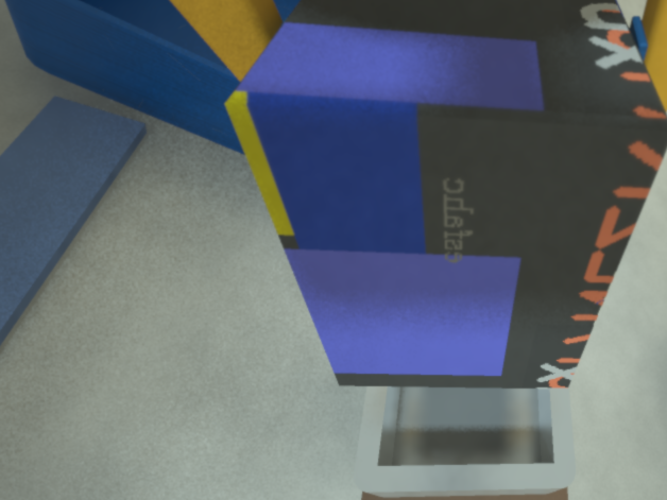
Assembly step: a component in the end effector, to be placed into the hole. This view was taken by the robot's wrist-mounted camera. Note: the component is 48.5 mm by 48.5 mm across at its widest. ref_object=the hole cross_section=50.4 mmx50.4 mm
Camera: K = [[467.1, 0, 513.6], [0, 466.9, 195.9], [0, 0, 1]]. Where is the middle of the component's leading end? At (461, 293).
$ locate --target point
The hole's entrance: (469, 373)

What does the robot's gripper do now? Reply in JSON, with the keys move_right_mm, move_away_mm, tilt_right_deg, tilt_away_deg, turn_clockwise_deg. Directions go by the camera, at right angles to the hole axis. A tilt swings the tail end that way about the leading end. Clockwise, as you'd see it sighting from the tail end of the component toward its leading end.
{"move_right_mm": 2.1, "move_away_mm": -8.7, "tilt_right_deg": -1, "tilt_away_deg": -10, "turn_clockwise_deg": -1}
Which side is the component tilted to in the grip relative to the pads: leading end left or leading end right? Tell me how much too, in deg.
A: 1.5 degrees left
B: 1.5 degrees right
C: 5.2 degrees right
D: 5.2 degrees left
D
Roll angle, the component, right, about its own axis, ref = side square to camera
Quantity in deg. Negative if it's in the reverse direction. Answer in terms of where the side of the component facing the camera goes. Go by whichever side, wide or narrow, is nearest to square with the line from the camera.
-2.0
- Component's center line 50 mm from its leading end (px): (465, 134)
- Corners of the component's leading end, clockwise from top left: (383, 220), (546, 227), (562, 386), (345, 383)
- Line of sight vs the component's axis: 33.3 degrees
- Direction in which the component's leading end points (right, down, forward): [-0.09, 0.71, 0.70]
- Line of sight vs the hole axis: 14.2 degrees
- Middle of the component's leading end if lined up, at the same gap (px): (470, 326)
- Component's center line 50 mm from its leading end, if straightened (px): (458, 171)
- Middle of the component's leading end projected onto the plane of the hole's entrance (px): (463, 346)
